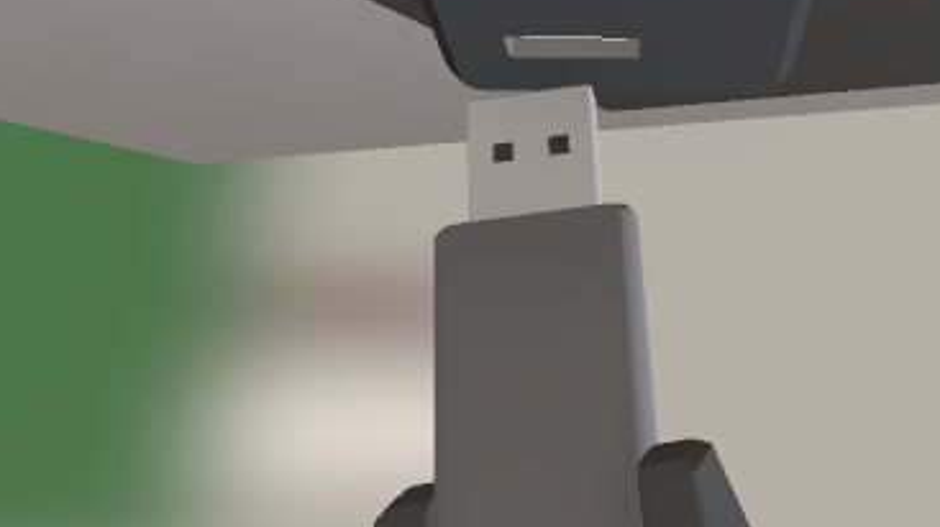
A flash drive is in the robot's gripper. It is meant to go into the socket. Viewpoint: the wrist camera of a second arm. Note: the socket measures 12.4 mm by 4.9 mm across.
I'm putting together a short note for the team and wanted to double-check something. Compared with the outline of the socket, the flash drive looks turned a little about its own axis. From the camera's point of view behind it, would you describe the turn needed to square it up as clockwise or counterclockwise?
Clockwise

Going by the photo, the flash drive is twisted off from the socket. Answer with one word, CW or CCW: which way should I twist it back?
CW

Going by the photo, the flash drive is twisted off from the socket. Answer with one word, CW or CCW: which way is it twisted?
CCW

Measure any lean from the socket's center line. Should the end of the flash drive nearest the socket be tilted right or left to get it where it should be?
right

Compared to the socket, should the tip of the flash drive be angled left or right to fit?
Right.

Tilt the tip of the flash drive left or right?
Right

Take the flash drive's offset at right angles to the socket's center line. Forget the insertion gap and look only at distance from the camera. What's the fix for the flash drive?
Move it toward the camera.

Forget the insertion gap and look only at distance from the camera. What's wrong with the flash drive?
Too far from the camera.

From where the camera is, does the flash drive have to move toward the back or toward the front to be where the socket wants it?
front

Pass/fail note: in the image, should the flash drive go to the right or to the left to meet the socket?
To the right

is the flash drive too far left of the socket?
yes
